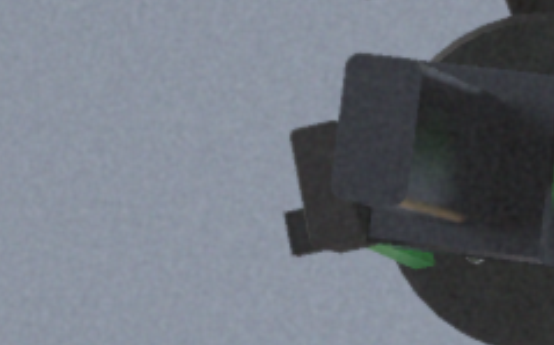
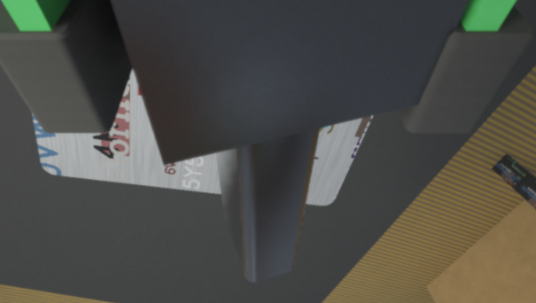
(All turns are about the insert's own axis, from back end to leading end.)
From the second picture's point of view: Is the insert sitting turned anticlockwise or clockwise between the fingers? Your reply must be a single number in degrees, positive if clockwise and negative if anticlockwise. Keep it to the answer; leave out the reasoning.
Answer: -19
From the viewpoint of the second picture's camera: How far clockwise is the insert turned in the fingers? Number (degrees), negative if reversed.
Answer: -19
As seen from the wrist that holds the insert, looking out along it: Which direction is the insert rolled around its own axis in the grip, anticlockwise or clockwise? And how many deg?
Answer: Anticlockwise, 19°
